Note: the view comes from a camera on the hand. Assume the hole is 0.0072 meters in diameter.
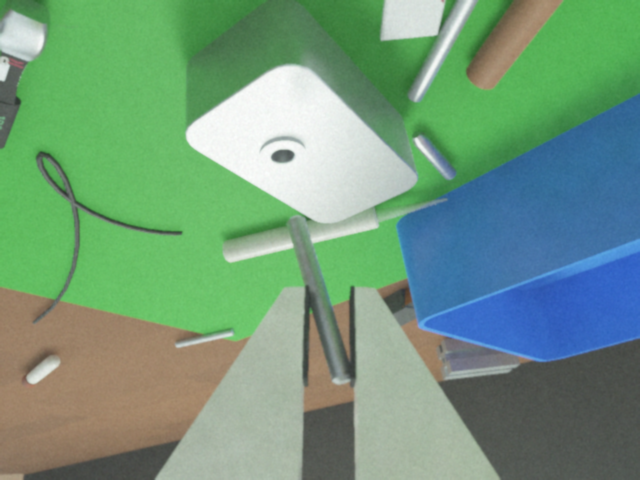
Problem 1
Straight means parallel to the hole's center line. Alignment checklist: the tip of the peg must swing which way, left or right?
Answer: right

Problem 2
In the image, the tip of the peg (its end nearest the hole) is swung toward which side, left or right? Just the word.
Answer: left

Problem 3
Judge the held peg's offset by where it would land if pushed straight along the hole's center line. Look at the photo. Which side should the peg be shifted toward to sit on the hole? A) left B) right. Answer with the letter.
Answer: A

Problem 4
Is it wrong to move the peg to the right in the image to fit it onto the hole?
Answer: Yes

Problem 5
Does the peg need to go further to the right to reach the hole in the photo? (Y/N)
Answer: N
